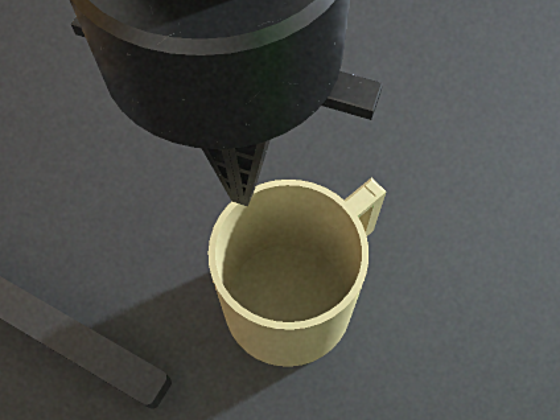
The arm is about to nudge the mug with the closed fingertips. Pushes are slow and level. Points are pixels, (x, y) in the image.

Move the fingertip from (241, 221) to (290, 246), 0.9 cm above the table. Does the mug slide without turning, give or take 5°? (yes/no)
no
